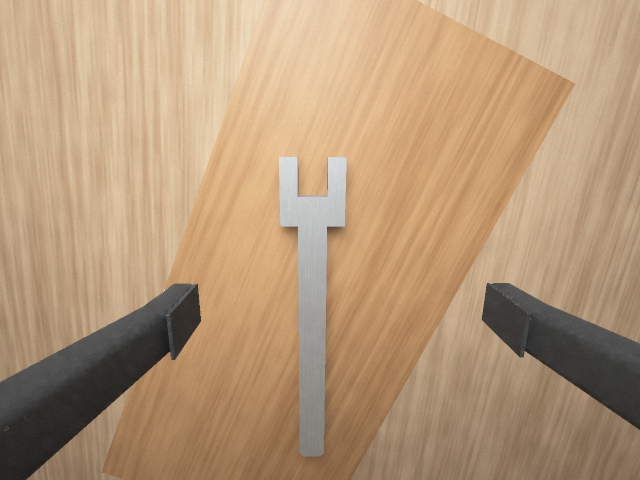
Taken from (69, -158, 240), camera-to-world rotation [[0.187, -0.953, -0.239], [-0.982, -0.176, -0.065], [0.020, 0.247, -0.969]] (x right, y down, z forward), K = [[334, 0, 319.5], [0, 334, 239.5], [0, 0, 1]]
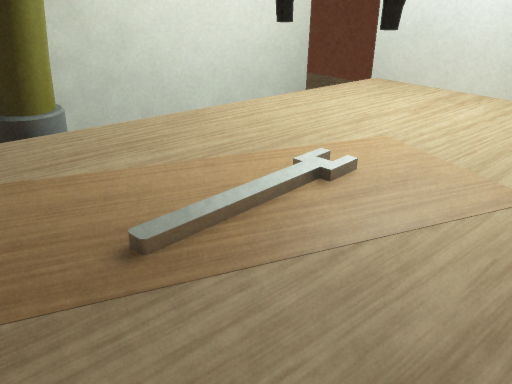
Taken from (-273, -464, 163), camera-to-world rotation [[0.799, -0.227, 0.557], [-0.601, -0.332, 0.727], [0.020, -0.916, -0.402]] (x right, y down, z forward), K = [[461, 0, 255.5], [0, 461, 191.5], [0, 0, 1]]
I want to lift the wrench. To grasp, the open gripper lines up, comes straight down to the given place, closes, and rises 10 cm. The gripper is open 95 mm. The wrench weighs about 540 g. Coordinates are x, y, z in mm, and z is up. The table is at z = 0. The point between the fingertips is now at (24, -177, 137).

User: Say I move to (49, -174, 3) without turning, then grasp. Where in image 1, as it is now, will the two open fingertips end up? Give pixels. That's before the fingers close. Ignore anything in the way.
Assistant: (262, 186) and (396, 187)

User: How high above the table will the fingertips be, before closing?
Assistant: 3 mm

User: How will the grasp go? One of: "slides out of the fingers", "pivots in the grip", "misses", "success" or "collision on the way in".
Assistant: pivots in the grip

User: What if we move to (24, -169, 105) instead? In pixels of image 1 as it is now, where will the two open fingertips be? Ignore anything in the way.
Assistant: (206, 267) and (429, 266)

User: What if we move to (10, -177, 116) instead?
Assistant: (214, 309) and (447, 308)

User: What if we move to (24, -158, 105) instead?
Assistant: (181, 262) and (405, 262)

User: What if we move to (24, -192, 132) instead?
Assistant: (249, 303) and (518, 302)
